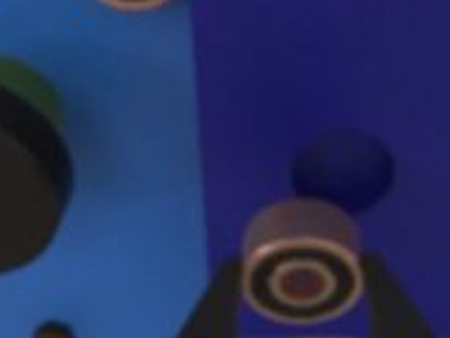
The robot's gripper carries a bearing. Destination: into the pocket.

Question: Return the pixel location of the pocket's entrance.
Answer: (343, 177)
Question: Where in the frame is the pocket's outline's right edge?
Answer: (395, 173)
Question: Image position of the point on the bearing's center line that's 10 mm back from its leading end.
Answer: (302, 281)
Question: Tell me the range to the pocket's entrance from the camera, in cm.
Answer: 13.7 cm
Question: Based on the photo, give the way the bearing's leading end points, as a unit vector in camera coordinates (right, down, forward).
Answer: [-0.05, -0.64, 0.77]
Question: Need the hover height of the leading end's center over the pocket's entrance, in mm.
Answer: 20 mm
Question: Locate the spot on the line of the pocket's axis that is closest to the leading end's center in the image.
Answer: (350, 236)
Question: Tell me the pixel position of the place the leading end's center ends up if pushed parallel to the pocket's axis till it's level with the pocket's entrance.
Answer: (300, 184)
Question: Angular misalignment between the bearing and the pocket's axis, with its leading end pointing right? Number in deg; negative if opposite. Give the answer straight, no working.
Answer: 1
